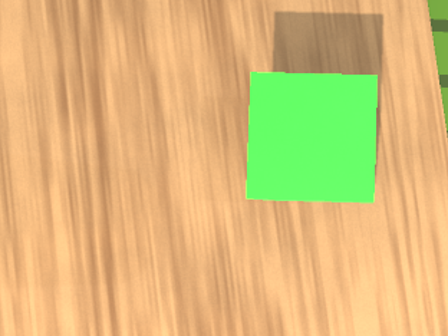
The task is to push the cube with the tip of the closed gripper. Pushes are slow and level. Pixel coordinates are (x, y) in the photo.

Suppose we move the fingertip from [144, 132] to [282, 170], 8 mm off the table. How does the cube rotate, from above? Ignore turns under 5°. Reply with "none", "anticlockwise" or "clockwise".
anticlockwise
